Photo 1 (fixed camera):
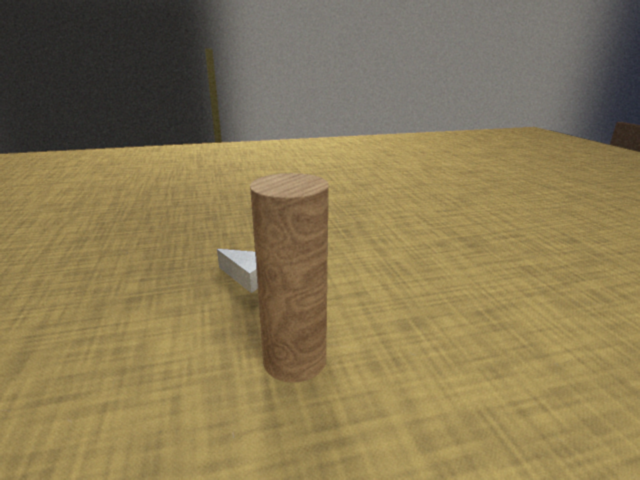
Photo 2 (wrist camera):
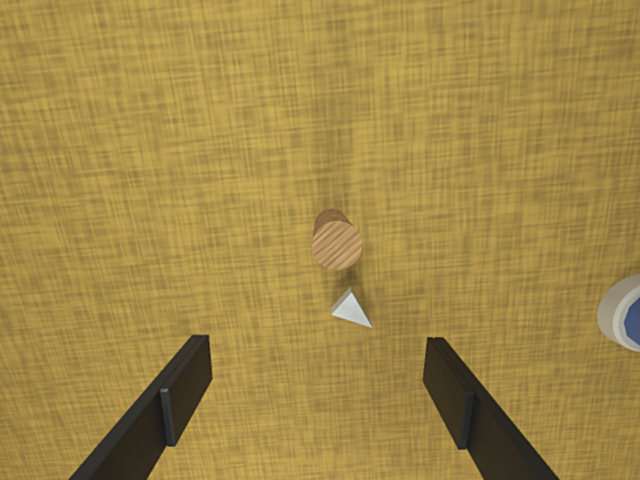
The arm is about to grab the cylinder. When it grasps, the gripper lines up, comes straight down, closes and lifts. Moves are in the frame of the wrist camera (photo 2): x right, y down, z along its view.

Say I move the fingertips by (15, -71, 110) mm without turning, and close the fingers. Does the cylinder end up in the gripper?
No.

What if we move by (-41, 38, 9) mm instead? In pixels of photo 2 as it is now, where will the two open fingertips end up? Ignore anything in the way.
(120, 438) and (314, 440)

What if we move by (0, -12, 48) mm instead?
(247, 297) and (390, 299)

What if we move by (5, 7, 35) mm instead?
(248, 339) and (405, 341)

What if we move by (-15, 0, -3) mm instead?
(168, 360) and (387, 362)
